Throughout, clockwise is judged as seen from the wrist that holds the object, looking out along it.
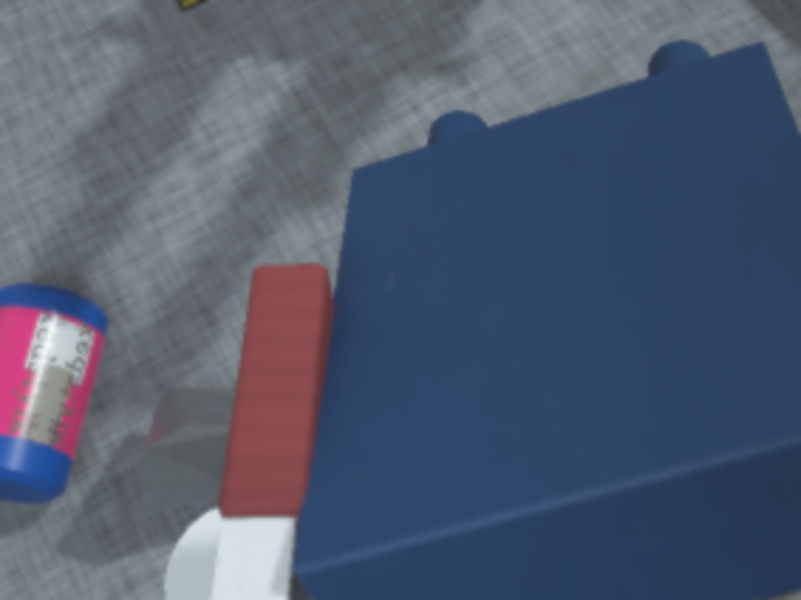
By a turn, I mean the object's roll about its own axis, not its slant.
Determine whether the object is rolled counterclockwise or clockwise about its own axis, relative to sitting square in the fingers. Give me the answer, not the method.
counterclockwise
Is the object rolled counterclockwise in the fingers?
yes
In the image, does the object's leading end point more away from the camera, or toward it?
away
